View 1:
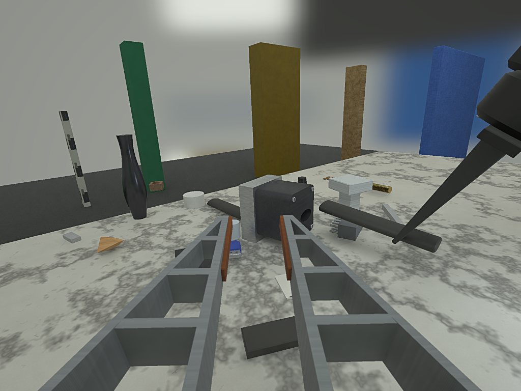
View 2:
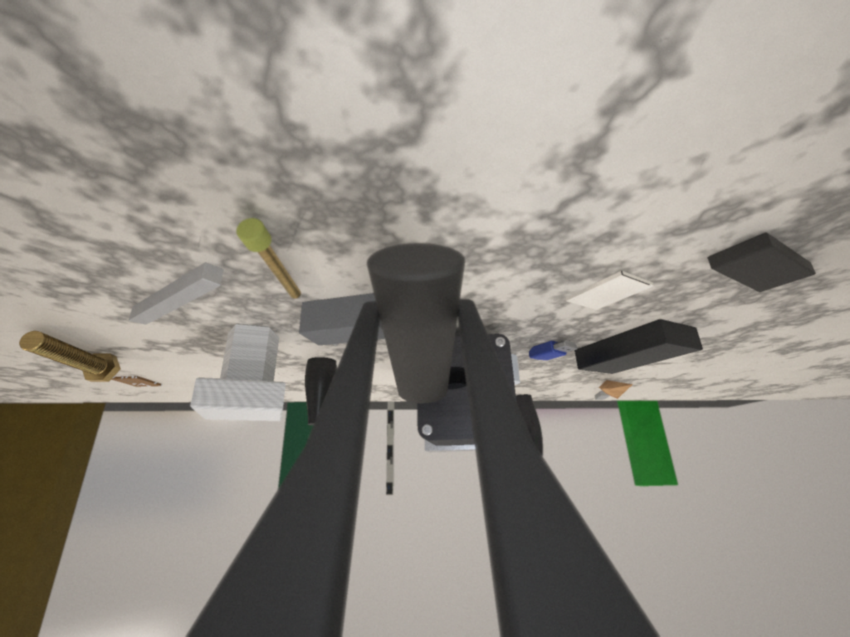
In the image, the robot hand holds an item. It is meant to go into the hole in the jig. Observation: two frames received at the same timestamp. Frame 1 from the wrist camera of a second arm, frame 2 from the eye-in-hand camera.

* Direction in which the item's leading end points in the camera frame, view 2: [0.01, 0.47, 0.88]
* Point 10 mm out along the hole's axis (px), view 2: [449, 373]
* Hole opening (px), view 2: [451, 377]
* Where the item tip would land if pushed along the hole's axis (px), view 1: [311, 202]
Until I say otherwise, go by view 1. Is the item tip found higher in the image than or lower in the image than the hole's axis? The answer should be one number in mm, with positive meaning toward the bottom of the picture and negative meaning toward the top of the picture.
-15.4
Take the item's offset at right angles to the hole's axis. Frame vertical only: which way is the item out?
Toward the top
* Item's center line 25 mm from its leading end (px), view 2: [421, 376]
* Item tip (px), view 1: [324, 205]
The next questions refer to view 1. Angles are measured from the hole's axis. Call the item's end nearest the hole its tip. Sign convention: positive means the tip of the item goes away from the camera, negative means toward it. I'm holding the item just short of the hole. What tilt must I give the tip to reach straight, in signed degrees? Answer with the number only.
-5
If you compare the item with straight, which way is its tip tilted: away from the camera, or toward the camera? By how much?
Away from the camera, 5 degrees
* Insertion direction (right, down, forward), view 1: [-0.80, -0.15, 0.58]
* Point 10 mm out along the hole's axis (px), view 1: [313, 216]
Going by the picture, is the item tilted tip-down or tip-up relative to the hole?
tip-up
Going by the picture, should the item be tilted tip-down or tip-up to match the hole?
tip-down
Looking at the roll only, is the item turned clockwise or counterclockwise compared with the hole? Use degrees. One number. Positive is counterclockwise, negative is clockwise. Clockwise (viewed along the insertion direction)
0
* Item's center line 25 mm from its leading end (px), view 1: [344, 212]
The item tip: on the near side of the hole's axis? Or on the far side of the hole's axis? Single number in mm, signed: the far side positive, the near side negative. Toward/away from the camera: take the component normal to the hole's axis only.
8.7
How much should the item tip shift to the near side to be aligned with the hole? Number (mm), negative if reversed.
8.7
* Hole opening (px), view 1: [305, 215]
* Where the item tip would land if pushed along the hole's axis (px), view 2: [426, 398]
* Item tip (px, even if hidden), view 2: [422, 392]
